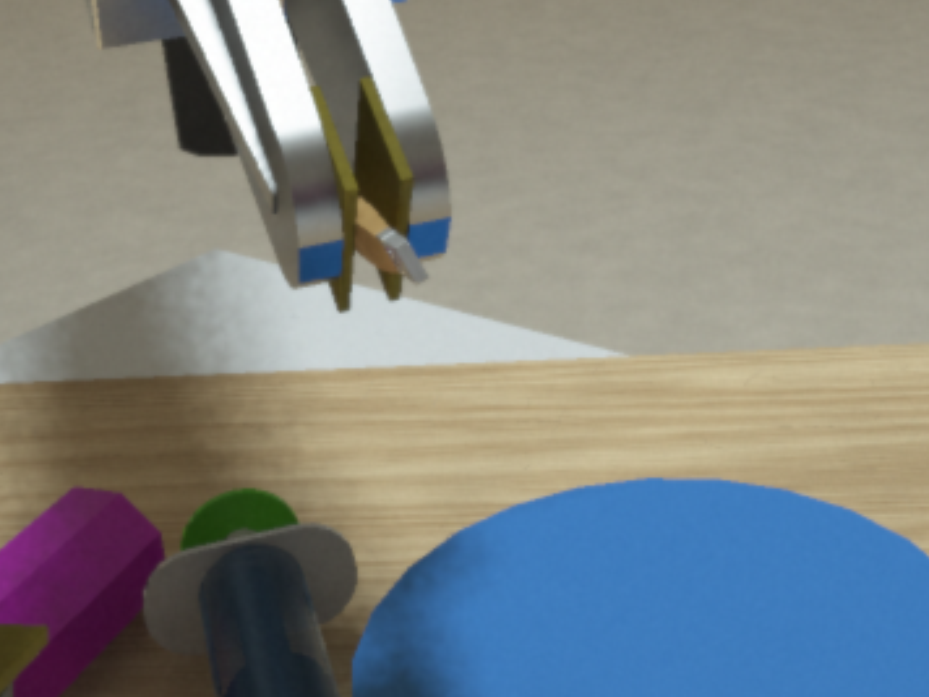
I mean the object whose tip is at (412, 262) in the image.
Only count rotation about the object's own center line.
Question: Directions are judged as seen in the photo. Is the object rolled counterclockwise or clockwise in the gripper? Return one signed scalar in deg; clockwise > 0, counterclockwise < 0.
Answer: -22
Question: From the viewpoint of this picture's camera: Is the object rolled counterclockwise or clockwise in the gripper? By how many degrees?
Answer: counterclockwise, 22°
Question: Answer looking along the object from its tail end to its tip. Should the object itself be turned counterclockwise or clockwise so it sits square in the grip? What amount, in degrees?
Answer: counterclockwise, 22°
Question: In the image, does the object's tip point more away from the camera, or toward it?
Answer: toward
